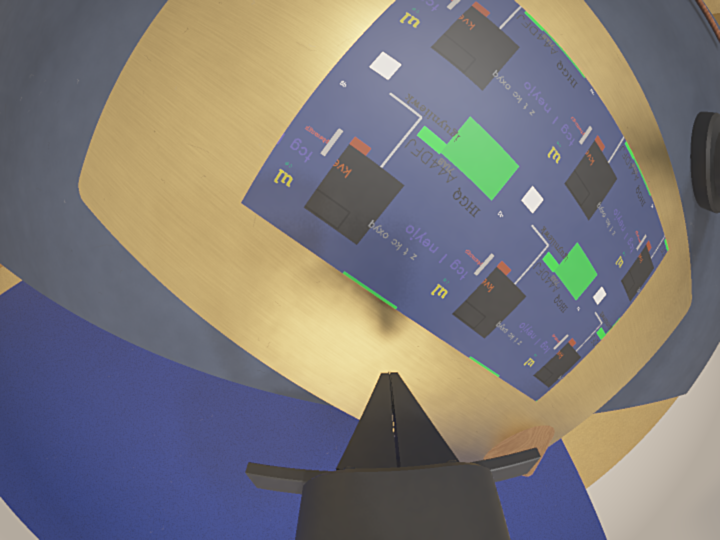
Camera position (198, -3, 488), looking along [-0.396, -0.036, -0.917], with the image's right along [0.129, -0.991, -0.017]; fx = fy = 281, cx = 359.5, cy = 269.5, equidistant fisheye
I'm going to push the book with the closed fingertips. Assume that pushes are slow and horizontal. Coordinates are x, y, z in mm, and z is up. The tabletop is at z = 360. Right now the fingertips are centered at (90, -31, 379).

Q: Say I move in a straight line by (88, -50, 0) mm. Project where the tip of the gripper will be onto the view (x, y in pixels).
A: (529, 232)

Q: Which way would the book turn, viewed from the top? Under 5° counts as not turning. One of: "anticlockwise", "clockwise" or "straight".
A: straight
